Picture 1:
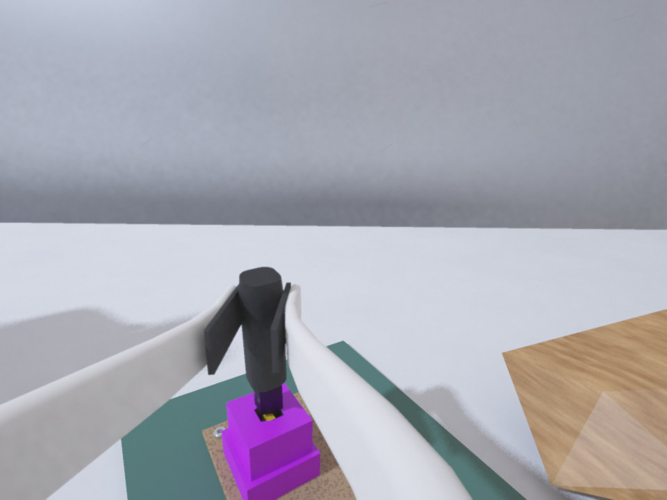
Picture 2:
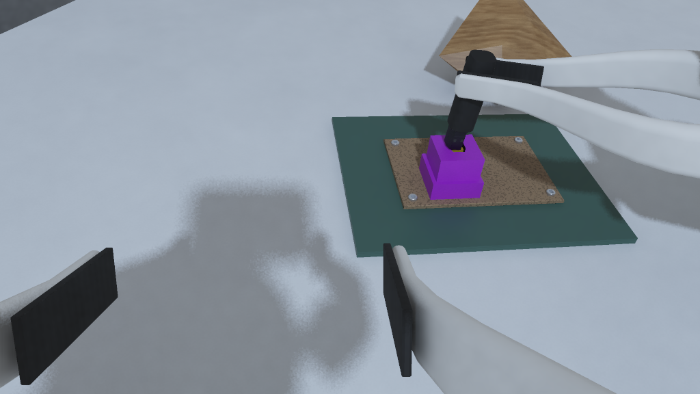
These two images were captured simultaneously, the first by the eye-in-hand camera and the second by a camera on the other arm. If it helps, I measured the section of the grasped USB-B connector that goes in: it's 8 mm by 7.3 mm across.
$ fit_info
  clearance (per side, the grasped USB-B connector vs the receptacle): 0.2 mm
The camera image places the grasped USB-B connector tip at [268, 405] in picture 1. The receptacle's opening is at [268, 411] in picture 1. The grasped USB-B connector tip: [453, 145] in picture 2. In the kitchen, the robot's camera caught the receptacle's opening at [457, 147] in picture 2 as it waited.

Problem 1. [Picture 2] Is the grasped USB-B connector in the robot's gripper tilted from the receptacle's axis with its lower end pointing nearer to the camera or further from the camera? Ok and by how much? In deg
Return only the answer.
further, 1°
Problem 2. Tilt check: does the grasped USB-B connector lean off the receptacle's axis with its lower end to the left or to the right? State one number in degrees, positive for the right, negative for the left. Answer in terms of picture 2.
-4
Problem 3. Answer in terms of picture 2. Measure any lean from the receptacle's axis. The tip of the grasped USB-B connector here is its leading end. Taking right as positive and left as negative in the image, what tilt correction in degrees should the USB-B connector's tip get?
4°
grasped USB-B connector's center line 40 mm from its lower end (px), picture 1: [261, 303]
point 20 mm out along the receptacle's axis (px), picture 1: [266, 360]
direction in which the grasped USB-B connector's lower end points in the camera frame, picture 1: [-0.03, 0.92, 0.40]
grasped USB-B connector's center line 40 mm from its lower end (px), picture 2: [477, 74]
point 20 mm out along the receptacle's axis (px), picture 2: [465, 112]
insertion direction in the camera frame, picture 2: [-0.06, 0.75, 0.66]
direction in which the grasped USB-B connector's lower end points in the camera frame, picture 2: [-0.14, 0.72, 0.68]
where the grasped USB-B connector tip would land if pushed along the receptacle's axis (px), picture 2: [453, 146]
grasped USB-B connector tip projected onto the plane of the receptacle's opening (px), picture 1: [268, 406]
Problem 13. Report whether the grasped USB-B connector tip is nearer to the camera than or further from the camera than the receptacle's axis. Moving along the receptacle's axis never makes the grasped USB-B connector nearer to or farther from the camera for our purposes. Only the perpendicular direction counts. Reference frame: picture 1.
further
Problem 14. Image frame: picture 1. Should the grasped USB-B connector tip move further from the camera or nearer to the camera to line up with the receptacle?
nearer
